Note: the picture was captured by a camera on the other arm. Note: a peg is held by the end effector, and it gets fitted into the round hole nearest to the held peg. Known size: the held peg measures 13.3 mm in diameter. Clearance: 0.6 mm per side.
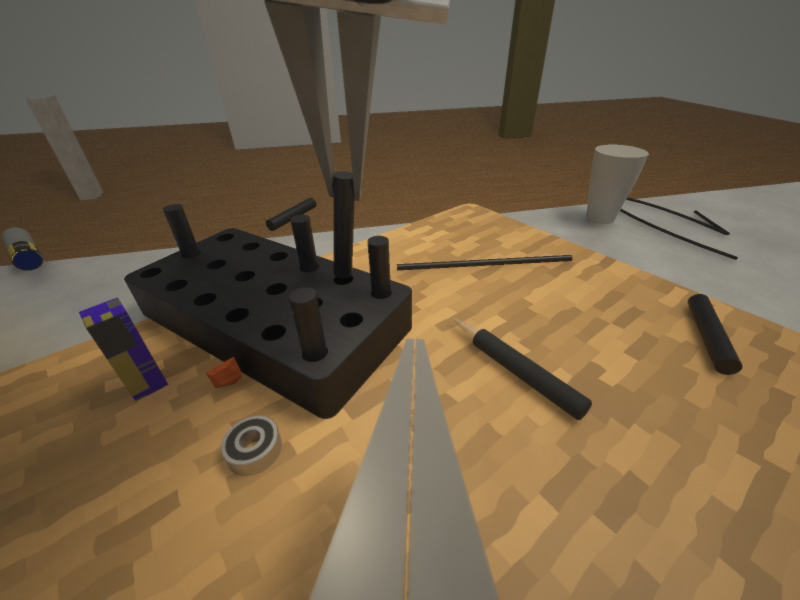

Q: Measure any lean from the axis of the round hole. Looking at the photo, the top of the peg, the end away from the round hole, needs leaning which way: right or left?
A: left

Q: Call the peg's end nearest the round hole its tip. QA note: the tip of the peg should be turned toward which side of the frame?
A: Right

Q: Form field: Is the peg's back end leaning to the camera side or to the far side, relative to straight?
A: The back end leans 2° to the camera side.

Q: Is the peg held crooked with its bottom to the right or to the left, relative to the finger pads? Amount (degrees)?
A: 0 degrees

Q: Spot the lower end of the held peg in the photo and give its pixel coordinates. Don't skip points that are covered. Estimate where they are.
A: (342, 273)

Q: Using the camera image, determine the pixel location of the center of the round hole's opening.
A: (343, 279)

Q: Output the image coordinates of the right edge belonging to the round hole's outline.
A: (353, 278)

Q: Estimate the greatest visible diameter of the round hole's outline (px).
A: 20

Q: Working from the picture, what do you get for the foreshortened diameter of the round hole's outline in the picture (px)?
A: 11

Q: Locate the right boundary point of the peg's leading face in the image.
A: (352, 272)

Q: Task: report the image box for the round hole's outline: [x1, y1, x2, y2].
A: [333, 273, 353, 284]

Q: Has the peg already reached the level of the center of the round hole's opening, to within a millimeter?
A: no

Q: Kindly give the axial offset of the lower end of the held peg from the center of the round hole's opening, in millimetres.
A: 5

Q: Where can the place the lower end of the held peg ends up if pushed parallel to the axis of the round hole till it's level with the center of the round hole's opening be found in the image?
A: (343, 279)
